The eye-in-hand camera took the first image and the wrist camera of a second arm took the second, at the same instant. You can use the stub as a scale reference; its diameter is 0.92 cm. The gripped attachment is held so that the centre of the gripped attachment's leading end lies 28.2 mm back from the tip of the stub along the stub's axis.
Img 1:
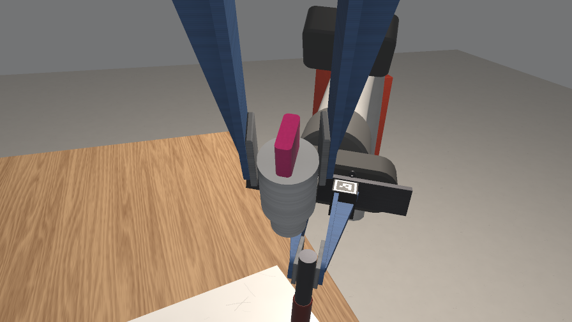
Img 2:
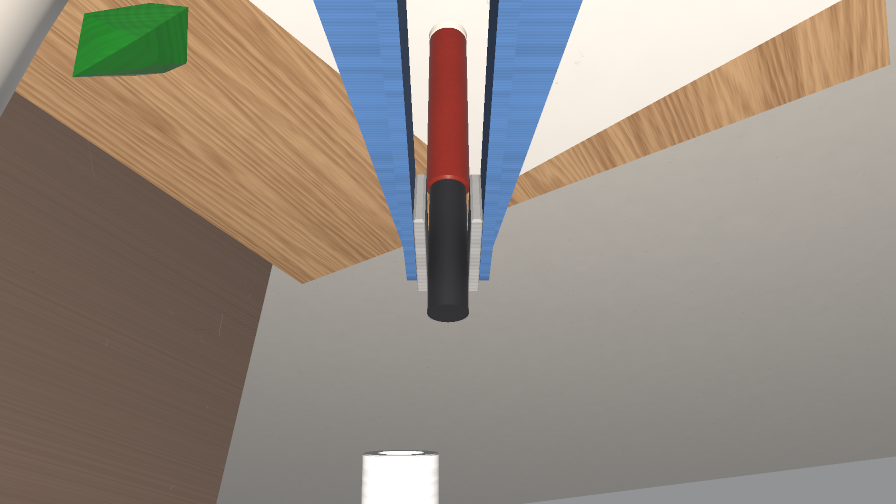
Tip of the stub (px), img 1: (308, 256)
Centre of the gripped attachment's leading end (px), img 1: (288, 221)
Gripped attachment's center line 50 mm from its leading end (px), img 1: (287, 148)
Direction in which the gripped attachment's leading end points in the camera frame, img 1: [0.01, 0.63, 0.78]
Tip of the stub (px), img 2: (448, 313)
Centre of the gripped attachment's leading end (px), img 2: (401, 452)
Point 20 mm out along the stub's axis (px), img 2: (448, 402)
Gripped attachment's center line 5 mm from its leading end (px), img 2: (400, 477)
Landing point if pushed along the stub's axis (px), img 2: (405, 328)
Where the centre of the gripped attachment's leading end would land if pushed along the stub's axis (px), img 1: (285, 264)
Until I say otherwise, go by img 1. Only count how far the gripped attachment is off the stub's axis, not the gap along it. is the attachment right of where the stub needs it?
no
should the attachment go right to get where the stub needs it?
yes
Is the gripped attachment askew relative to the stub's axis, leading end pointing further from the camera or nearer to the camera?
Further
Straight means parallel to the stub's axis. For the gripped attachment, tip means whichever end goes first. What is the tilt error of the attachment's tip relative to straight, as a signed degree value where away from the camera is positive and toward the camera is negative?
+16.9°
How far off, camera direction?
7.1 mm too close to the camera.
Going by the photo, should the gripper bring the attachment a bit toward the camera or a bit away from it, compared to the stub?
A bit away from the camera, 7.1 mm.
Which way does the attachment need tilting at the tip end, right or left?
Left
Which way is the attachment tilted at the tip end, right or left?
Right
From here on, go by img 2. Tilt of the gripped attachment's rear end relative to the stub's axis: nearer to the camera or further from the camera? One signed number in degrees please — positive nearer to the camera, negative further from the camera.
-17.0
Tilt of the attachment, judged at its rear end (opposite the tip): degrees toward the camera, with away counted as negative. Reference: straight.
-17.0°
